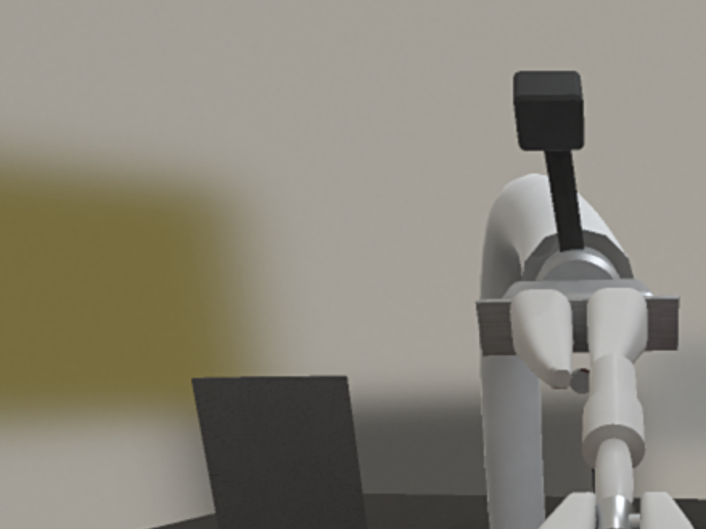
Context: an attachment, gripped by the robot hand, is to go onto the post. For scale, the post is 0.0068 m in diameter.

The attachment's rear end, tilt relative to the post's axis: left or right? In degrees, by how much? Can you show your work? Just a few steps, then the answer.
Leading end at (612, 373)
50 mm back along its center line: (614, 483)
If it were straight, that would be at (622, 373)
The difference has a component of 7.3 px left
At about 4.35 px/mm, that's 7.3 / 4.35 = 1.7 mm
Its rear end leans asin(1.7 / 50) = 2° that way, so its leading end points right
=> 2° left
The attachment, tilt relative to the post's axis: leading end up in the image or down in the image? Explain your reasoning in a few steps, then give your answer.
Leading end at (612, 373)
50 mm back along its center line: (614, 483)
If it were straight, that would be at (622, 373)
The difference has a component of 112.7 px down in the image
At about 4.37 px/mm, that's 112.7 / 4.37 = 25.8 mm
Its rear end leans asin(25.8 / 50) = 31° that way, so its leading end points up in the image
=> up
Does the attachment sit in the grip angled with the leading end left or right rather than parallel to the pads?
left
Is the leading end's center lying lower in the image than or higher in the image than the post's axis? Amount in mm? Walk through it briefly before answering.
Leading end at (612, 373), post at (581, 382)
Gap along the axis ≈ 4.3 mm
Pushed straight on, it lands at (611, 373)
Its miss has a component of 8.9 px up in the image
Scale that way ≈ 3.36 px/mm
Offset = 8.9 / 3.36 = 2.6 mm
=> 2.6 mm higher
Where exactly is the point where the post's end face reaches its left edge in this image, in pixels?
(570, 382)
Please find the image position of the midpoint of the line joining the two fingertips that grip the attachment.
(619, 502)
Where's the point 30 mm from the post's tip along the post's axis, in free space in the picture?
(580, 384)
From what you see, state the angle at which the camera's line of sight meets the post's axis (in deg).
1
